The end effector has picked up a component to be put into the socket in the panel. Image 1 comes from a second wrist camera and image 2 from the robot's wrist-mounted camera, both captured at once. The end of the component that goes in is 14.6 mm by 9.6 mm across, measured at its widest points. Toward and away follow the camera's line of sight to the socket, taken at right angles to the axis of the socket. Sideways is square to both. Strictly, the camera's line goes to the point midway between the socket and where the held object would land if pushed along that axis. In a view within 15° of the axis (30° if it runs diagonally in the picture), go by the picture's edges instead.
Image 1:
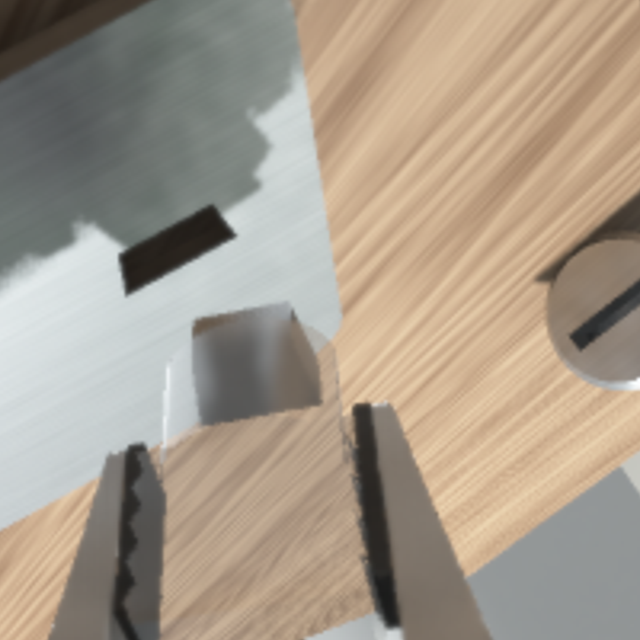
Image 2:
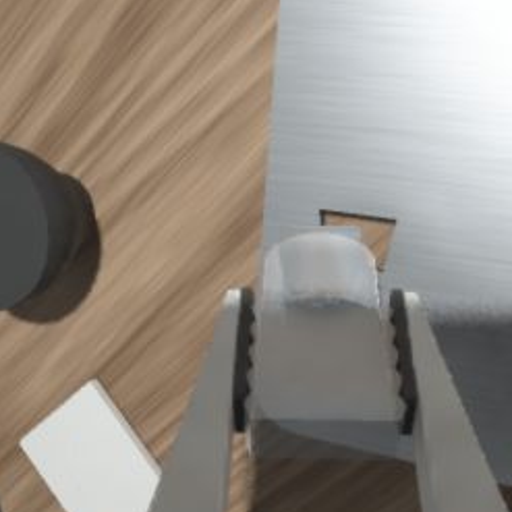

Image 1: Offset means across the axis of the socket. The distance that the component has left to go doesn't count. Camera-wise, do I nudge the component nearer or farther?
nearer
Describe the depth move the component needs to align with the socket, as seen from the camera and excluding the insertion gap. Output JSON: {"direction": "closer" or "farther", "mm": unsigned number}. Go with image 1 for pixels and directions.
{"direction": "closer", "mm": 1.3}
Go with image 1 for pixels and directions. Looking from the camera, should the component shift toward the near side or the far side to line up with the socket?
Near side
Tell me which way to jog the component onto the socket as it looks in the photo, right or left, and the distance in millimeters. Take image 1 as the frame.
Left, 2.6 millimeters
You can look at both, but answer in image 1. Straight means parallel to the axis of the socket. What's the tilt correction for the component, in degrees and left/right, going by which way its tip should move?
18° left
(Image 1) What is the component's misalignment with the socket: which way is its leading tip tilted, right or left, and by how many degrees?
Right, 18 degrees
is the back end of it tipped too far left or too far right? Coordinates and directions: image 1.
left
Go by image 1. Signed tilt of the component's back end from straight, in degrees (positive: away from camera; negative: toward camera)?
-32°
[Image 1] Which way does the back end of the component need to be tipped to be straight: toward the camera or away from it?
The back end needs to be tipped away from the camera.
